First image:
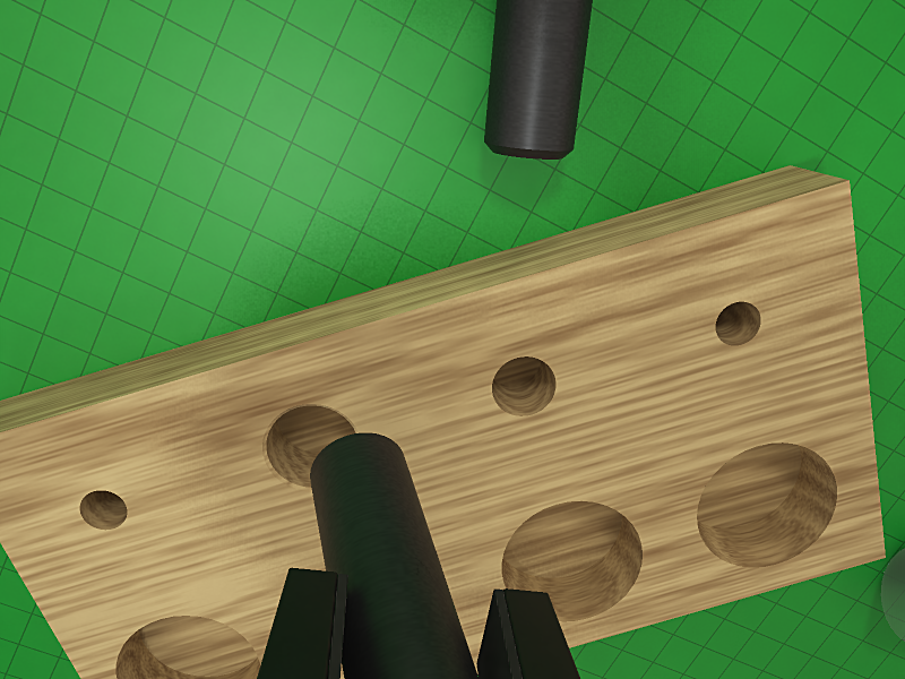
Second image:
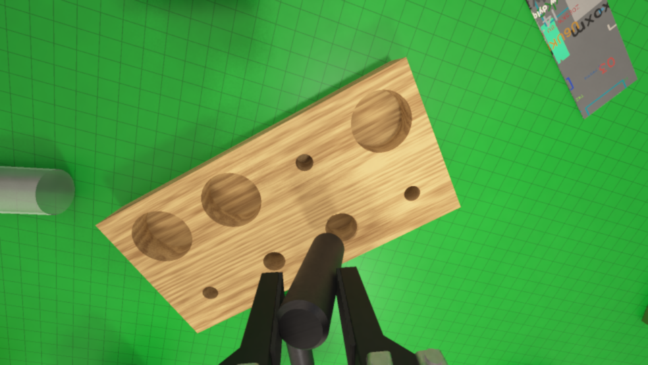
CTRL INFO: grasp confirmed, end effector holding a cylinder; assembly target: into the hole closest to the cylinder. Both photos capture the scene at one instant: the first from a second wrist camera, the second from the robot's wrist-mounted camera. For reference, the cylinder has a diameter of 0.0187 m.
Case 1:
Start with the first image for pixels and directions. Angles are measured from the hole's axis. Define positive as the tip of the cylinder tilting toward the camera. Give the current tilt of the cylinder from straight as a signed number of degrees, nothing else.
10
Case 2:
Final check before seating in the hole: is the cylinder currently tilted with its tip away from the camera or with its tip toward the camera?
It is tilted with its tip 10° toward the camera.
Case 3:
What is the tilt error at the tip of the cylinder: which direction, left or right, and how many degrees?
Left, 13°
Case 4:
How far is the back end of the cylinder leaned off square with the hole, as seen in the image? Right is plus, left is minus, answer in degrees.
13°
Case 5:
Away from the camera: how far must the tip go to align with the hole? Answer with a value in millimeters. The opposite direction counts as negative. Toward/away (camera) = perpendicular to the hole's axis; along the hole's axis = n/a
4
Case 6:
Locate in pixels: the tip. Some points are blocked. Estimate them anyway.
[356, 464]
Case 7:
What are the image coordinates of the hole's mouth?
[312, 448]
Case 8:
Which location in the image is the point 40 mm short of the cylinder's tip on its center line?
[399, 632]
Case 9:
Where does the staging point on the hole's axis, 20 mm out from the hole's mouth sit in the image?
[302, 499]
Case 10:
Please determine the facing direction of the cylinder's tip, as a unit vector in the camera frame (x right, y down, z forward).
[-0.27, -0.52, 0.81]
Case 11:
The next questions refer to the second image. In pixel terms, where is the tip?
[328, 247]
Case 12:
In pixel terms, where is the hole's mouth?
[341, 228]
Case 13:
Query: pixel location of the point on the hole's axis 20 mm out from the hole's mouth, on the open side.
[346, 246]
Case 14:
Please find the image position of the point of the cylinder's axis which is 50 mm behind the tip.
[310, 298]
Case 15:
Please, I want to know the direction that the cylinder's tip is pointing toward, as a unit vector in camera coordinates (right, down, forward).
[0.15, -0.17, 0.97]
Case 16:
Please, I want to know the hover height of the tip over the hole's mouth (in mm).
13 mm
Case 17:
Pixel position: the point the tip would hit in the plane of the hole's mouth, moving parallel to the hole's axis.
[326, 235]
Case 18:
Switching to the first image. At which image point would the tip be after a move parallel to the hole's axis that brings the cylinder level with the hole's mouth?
[359, 435]
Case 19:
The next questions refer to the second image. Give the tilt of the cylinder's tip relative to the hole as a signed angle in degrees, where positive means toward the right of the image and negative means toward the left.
+11°
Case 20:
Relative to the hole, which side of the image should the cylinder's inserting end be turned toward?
Left
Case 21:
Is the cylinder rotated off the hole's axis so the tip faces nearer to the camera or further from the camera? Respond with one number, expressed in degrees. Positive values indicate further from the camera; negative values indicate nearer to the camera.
12
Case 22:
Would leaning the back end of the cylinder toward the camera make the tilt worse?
Yes
